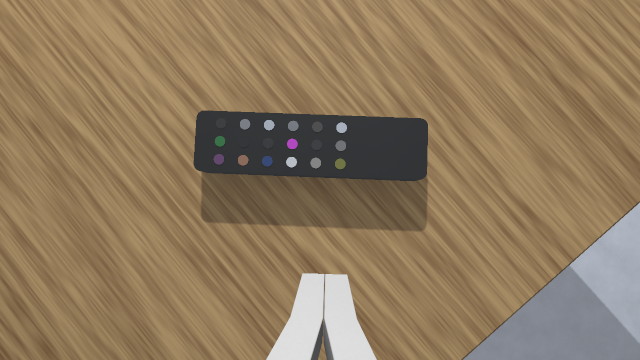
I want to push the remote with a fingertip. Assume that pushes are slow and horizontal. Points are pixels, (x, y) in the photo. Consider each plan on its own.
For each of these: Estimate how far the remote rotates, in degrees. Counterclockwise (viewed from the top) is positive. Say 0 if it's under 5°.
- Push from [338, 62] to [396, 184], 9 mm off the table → -31
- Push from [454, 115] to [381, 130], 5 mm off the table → 0
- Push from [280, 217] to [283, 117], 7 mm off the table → -30
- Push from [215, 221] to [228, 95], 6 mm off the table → -34
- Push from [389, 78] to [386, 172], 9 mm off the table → -28
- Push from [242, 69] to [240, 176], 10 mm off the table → 32
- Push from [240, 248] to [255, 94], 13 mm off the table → -36
